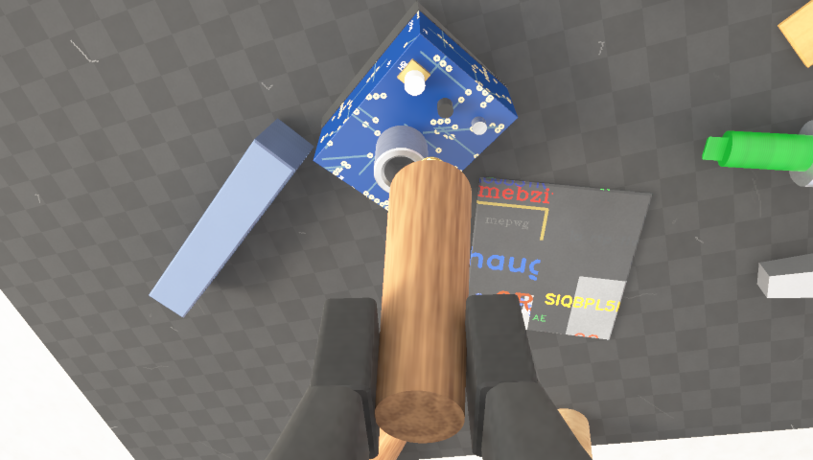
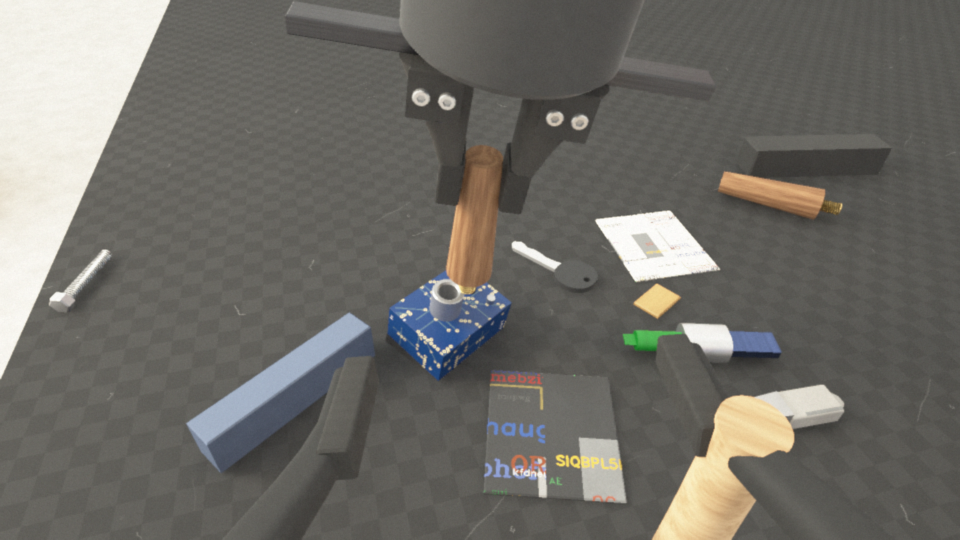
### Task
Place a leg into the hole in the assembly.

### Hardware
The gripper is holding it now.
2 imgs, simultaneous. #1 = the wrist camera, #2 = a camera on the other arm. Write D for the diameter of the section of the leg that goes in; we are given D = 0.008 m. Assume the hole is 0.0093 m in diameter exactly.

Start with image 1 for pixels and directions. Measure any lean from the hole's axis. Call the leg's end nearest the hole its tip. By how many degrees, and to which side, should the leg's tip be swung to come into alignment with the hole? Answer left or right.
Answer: 3 degrees, left

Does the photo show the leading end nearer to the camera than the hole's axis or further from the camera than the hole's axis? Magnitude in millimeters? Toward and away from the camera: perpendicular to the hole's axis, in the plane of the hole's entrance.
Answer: nearer, 2 mm

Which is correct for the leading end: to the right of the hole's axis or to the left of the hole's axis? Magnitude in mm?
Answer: right, 8 mm
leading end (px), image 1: (431, 169)
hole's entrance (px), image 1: (401, 173)
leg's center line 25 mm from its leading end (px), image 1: (428, 226)
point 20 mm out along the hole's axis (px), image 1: (400, 217)
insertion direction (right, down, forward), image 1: [-0.01, -0.60, 0.80]
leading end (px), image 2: (466, 288)
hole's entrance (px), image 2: (448, 290)
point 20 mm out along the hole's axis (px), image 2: (454, 261)
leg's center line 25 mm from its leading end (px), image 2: (471, 250)
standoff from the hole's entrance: 1 mm
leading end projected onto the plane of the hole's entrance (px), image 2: (466, 290)
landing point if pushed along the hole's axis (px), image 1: (431, 166)
